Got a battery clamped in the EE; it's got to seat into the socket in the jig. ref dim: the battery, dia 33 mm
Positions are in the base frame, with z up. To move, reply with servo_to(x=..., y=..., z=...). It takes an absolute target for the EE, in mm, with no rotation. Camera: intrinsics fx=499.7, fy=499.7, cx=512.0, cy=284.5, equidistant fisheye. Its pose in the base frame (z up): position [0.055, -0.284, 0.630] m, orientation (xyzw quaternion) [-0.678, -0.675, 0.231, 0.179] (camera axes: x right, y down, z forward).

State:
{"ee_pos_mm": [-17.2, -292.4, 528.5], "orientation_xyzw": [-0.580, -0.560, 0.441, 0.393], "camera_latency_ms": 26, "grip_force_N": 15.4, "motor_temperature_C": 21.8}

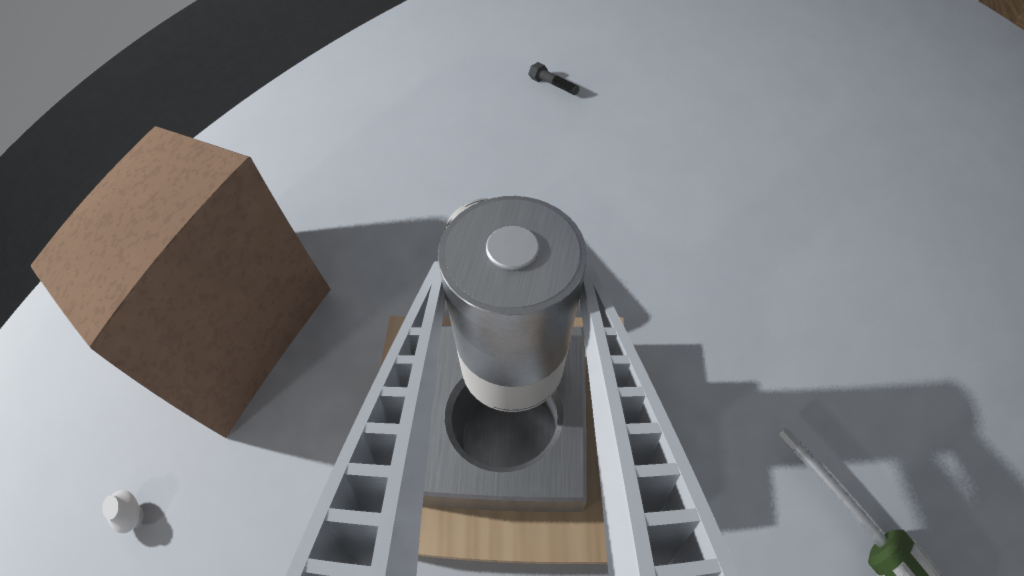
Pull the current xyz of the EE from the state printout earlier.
[-17.2, -292.4, 528.5]
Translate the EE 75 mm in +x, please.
servo_to(x=57.8, y=-292.4, z=528.5)
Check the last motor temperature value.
21.8 C
